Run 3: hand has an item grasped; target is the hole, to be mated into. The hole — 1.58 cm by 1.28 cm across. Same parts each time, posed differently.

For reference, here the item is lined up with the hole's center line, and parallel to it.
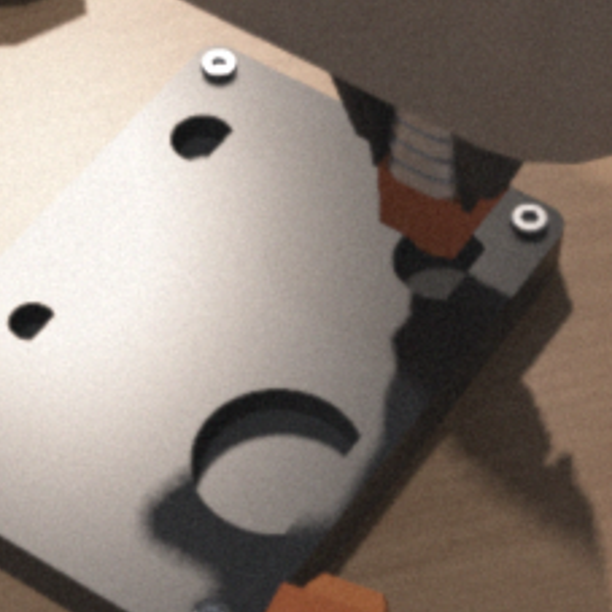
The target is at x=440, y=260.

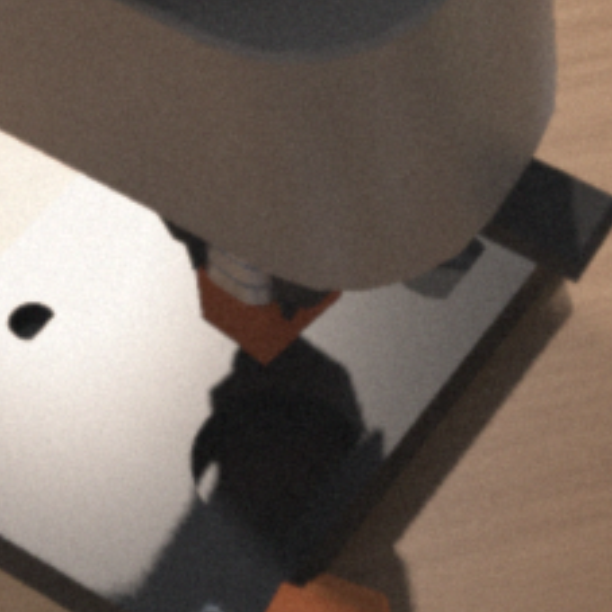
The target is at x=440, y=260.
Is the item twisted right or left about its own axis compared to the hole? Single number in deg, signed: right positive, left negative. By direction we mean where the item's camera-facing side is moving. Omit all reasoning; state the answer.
-7.8

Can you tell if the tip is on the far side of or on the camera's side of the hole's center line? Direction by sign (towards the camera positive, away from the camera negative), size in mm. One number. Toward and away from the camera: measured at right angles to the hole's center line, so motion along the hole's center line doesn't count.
18.2

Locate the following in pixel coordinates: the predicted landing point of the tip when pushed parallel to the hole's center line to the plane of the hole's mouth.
x=271, y=341

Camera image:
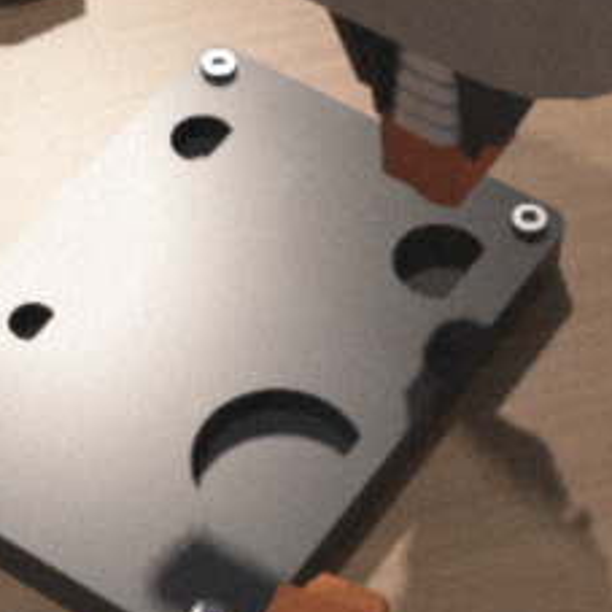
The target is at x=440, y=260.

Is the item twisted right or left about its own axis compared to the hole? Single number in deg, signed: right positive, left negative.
0.0

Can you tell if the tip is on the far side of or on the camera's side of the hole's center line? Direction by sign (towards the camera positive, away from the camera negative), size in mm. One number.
0.0

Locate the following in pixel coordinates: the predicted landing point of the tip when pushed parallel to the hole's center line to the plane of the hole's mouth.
x=440, y=261

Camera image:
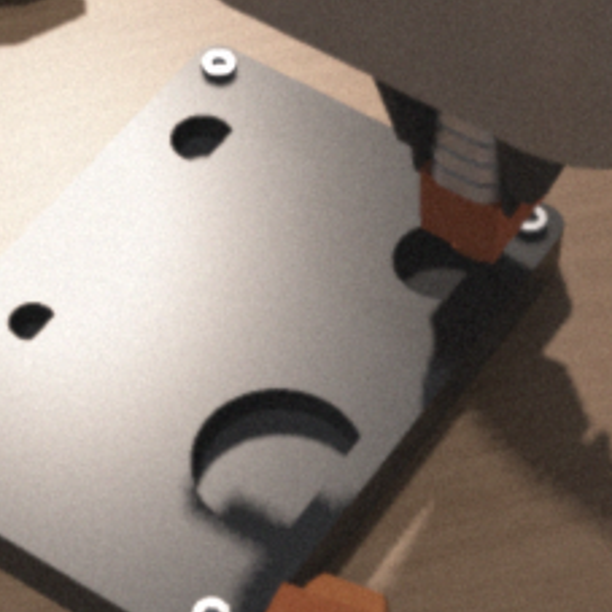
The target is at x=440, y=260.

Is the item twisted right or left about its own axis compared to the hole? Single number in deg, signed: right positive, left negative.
0.0

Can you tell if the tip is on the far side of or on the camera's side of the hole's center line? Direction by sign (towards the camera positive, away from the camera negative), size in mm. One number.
-2.4

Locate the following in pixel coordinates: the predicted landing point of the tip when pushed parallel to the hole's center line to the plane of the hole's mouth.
x=480, y=253

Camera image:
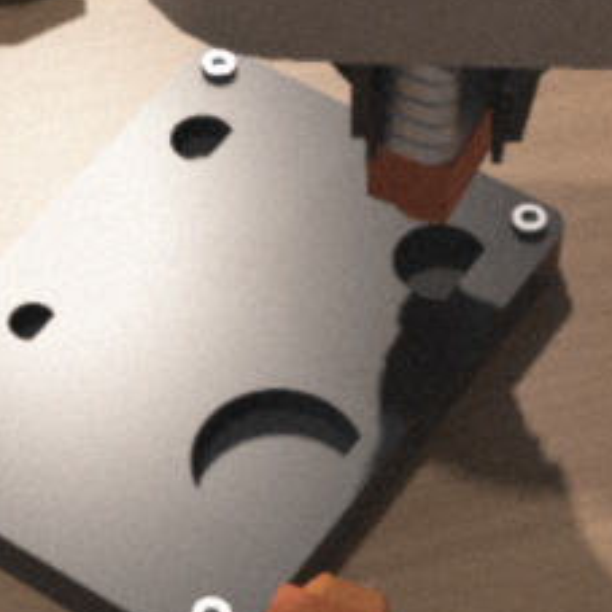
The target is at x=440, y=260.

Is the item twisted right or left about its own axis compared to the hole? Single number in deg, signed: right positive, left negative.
7.4

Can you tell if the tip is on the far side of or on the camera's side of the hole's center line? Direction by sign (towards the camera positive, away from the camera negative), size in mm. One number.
-1.8

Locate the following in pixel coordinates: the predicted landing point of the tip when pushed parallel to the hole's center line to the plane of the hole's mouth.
x=423, y=251

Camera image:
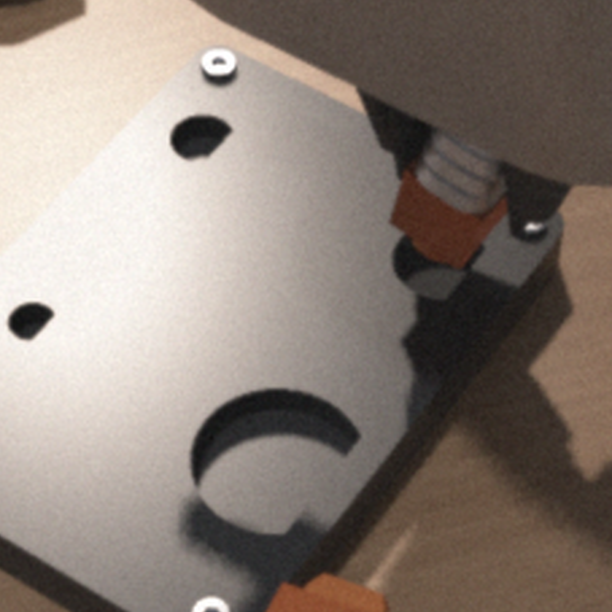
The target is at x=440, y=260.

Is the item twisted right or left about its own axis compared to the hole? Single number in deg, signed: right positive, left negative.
0.0

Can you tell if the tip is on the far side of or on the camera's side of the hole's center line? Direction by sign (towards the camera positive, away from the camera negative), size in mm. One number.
0.0

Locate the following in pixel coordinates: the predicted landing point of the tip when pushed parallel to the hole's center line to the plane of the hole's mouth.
x=440, y=261

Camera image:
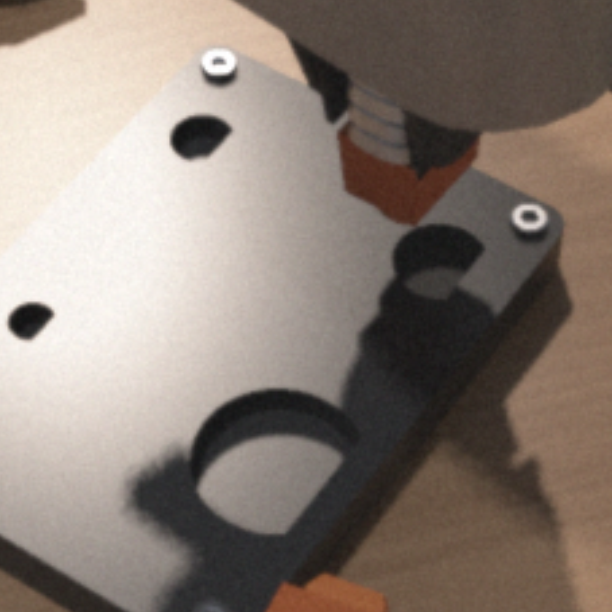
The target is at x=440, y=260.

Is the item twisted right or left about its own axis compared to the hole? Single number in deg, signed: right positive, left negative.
-2.4

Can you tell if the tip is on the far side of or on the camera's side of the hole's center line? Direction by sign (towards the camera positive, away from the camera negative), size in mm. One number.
-2.5

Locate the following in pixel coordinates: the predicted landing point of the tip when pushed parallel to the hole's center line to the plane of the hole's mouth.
x=407, y=246

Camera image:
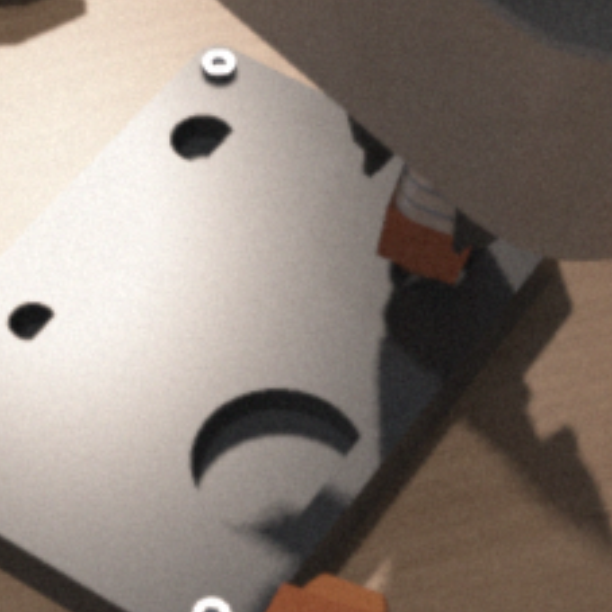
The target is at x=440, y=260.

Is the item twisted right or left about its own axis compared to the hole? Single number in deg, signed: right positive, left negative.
15.1

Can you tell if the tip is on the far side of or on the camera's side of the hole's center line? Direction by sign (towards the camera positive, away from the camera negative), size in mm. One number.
-1.7

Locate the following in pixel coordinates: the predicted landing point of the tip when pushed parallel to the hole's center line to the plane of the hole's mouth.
x=423, y=251
